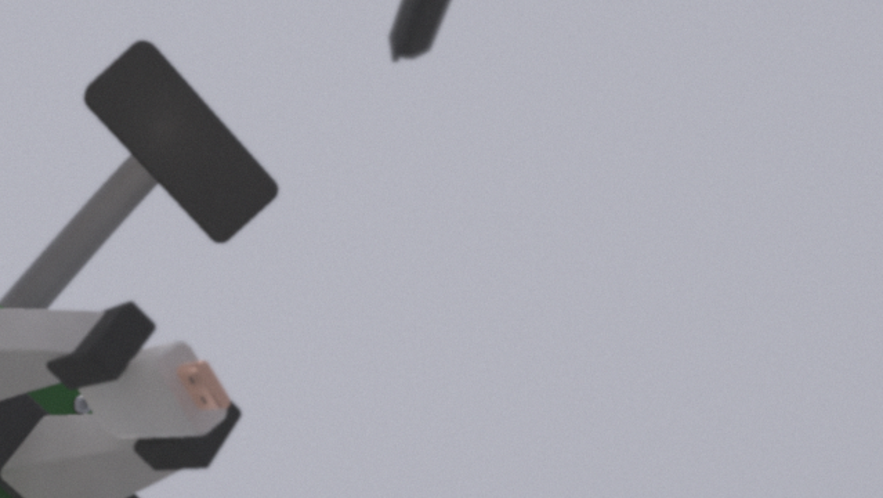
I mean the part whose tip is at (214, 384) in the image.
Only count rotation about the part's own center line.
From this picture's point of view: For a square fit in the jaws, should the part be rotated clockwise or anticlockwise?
Anticlockwise
